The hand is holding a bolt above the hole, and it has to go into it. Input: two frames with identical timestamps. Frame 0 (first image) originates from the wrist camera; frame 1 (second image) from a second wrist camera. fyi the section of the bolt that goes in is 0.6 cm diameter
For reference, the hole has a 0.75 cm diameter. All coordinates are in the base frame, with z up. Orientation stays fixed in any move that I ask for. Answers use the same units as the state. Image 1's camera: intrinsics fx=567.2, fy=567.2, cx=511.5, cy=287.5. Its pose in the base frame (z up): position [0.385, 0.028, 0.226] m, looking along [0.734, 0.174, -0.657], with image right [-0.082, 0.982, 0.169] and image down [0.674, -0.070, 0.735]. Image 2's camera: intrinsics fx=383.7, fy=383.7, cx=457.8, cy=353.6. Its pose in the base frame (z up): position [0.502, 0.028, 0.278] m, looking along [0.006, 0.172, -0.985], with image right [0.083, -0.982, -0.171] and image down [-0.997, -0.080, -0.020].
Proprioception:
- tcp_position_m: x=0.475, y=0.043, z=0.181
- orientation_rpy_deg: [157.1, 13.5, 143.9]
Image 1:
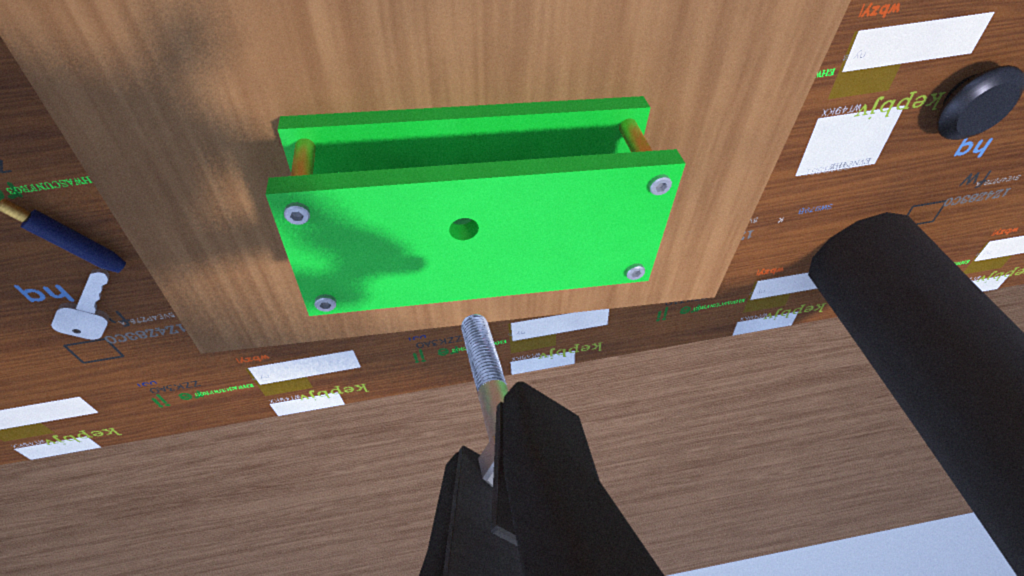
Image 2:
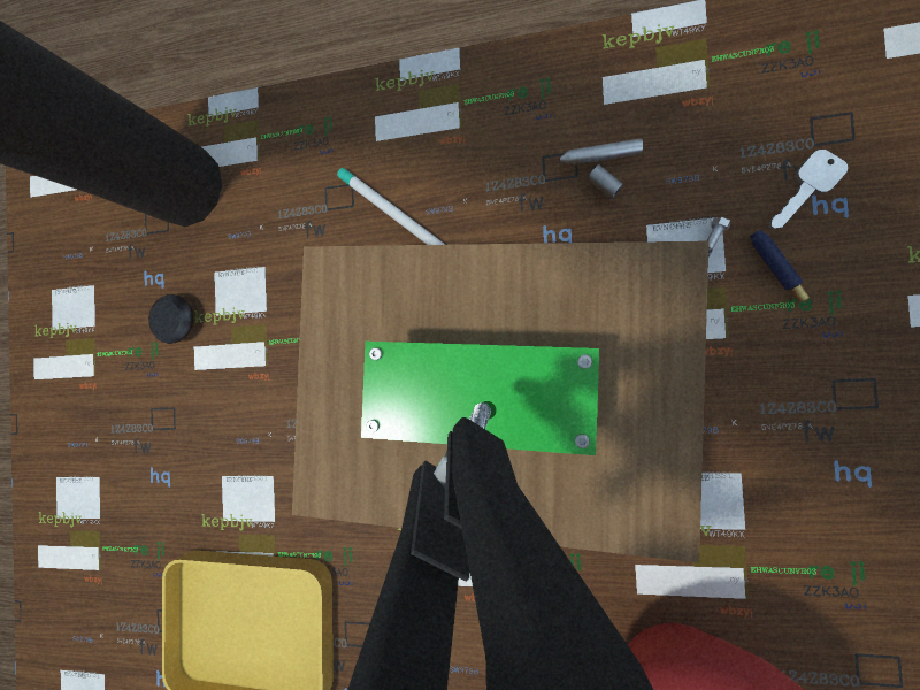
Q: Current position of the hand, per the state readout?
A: x=0.475, y=0.043, z=0.181
